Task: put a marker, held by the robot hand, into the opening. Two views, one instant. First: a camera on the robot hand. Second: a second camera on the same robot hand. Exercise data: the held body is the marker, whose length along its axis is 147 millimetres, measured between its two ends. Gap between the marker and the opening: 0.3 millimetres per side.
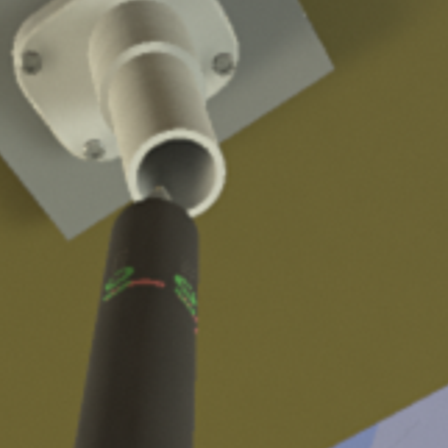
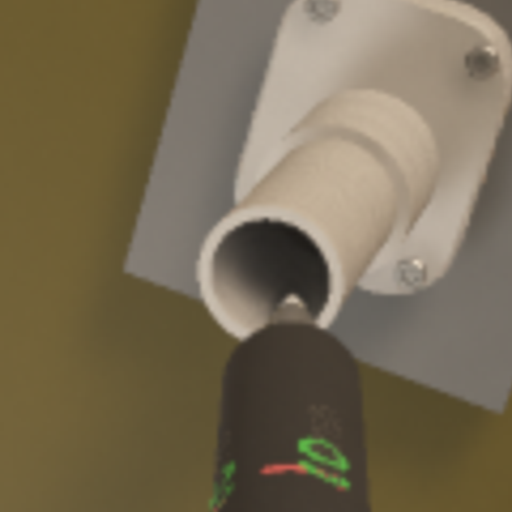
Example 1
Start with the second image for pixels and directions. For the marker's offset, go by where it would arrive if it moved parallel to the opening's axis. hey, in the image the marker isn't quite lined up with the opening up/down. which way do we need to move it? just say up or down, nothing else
down

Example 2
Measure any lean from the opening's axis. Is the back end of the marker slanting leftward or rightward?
It slants rightward.

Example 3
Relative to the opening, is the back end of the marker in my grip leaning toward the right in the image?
Yes

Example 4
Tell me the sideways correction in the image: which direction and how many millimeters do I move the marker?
Left, 5.5 mm
